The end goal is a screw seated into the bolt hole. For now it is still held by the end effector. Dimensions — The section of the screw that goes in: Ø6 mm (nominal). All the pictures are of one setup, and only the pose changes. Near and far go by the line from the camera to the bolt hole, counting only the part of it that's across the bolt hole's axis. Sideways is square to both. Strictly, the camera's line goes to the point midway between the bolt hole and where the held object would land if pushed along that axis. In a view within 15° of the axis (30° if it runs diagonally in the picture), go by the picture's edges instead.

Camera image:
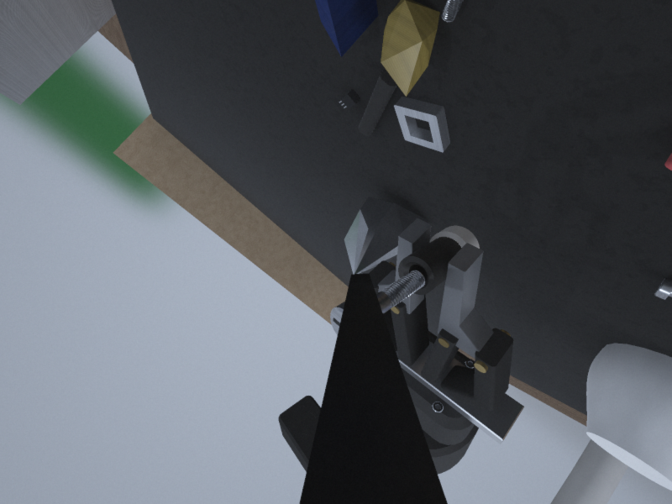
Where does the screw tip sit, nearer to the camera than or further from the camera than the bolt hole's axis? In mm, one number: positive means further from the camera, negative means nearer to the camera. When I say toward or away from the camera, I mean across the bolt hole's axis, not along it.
-1
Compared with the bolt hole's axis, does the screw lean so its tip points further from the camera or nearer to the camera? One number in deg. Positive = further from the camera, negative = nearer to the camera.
-6.1
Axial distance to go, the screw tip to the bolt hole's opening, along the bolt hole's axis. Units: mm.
1 mm

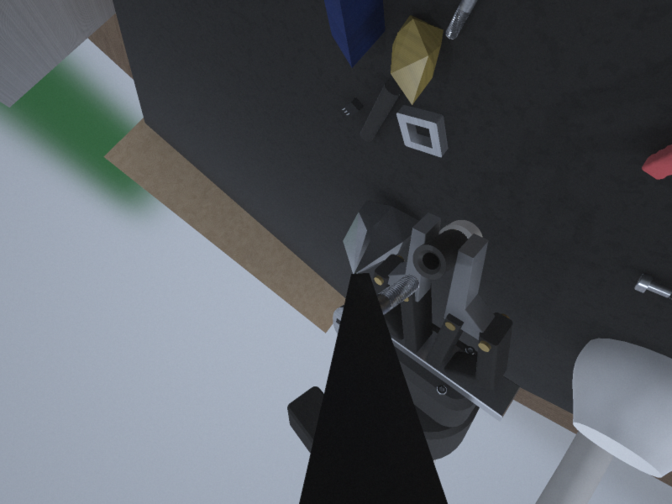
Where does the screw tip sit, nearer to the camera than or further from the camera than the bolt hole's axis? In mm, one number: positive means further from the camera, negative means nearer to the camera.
-2
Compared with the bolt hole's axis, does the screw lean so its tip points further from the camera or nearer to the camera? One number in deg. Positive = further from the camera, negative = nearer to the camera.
0.0
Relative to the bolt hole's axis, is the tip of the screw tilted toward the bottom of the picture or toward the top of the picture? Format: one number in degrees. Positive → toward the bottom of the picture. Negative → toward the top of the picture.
0.0
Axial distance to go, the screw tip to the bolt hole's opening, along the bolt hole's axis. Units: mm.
17 mm

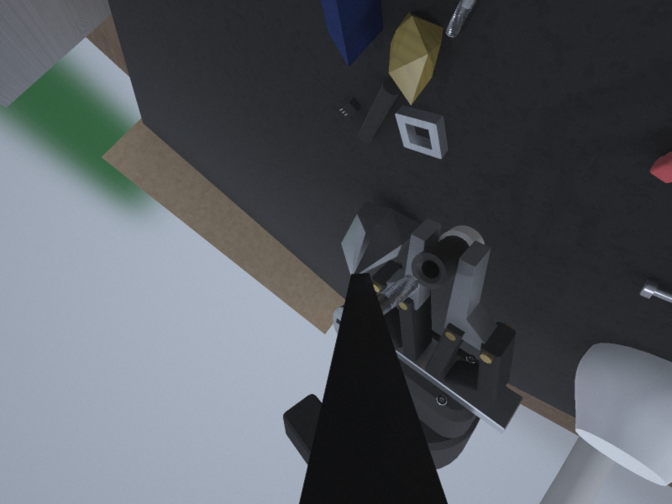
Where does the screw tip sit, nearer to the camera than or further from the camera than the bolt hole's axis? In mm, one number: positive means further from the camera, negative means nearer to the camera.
0
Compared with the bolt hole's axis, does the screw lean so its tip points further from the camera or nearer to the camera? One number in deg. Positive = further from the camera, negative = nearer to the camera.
0.0
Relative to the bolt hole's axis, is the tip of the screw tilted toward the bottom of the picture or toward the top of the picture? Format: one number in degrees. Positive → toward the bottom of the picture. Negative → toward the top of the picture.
0.0
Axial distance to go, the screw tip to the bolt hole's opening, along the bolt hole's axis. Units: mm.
11 mm
